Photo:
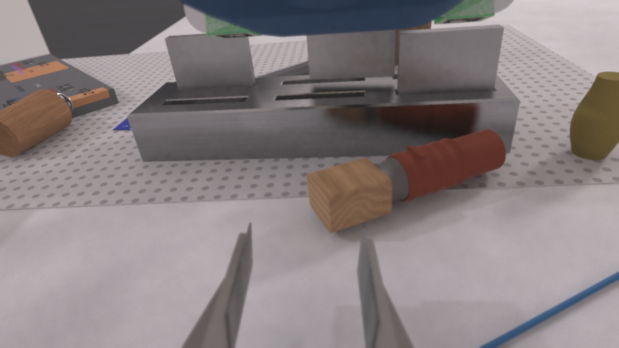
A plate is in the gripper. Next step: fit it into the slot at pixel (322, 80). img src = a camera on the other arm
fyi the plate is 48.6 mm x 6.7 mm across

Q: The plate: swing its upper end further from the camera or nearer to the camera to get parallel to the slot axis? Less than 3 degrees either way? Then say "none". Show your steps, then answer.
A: Lower end at (351, 77)
20 mm back along its center line: (350, 41)
If it were straight, that would be at (350, 41)
The difference has a component of 0.9 px further from the camera
At about 0.46 px/mm, that's 0.9 / 0.46 = 2.0 mm
Its upper end leans asin(2.0 / 20) = 6° that way, so its lower end points nearer to the camera
Final answer: nearer

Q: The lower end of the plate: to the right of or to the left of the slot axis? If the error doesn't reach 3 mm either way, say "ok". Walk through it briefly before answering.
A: Lower end at (351, 77), slot at (322, 80)
Gap along the axis ≈ 3.6 mm
Pushed straight in, it lands at (352, 82)
Its miss has a component of 29.1 px to the right
Scale that way ≈ 1.69 px/mm
Offset = 29.1 / 1.69 = 17.2 mm
Final answer: right

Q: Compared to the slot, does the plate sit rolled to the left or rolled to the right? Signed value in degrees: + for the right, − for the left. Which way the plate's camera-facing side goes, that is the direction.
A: -5

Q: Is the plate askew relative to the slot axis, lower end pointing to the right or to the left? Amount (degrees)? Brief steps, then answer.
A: Lower end at (351, 77)
20 mm back along its center line: (350, 41)
If it were straight, that would be at (350, 41)
The difference has a component of 0.1 px to the right
At about 1.81 px/mm, that's 0.1 / 1.81 = 0.1 mm
Its upper end leans asin(0.1 / 20) = 0° that way
Final answer: 0 degrees

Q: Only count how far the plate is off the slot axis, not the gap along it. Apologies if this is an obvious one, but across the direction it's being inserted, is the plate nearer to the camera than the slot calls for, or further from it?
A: nearer
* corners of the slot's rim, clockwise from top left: (283, 80), (364, 76), (364, 80), (281, 84)
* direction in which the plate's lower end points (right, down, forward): [0.08, 0.90, 0.44]
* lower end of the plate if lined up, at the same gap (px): (322, 74)
